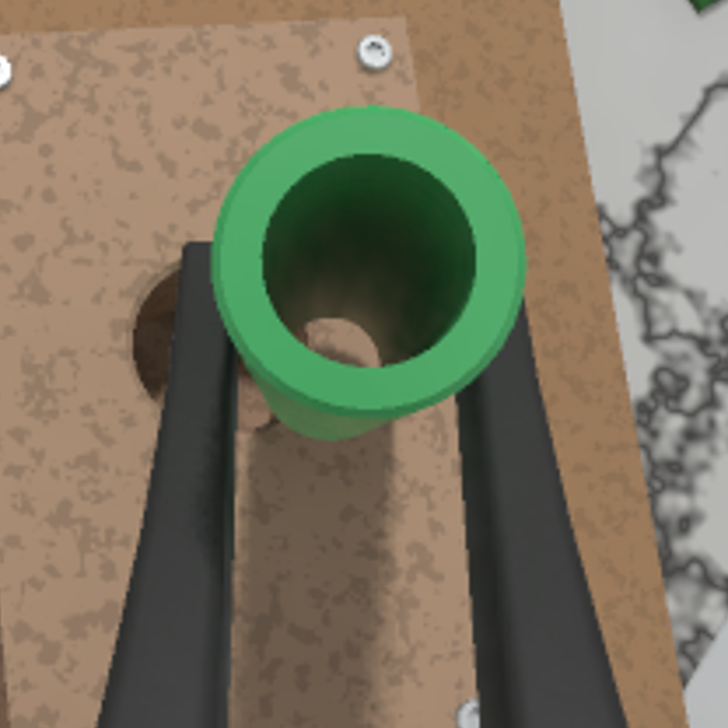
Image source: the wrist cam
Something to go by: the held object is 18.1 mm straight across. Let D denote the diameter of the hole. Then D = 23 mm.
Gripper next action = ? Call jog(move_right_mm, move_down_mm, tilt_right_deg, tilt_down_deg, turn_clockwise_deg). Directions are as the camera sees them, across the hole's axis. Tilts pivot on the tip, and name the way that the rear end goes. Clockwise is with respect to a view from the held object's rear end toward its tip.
jog(-12.2, -4.5, 11, -10, 0)

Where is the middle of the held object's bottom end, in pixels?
(330, 367)

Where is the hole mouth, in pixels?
(222, 344)

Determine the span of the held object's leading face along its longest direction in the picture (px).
146 px

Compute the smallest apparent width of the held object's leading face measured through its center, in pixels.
144 px

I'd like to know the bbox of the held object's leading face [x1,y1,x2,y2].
[257, 294, 403, 440]

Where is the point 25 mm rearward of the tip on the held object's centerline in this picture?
(334, 355)

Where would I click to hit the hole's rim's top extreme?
(223, 258)

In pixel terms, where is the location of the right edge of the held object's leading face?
(403, 369)

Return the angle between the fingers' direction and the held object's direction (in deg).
54 deg

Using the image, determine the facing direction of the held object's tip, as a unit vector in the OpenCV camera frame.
[0.00, 0.08, 1.00]

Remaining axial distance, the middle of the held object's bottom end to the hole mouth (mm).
8.8 mm

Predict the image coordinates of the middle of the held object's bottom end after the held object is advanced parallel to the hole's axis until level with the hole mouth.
(315, 382)

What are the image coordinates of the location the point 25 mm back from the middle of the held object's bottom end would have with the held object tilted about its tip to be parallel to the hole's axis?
(377, 317)
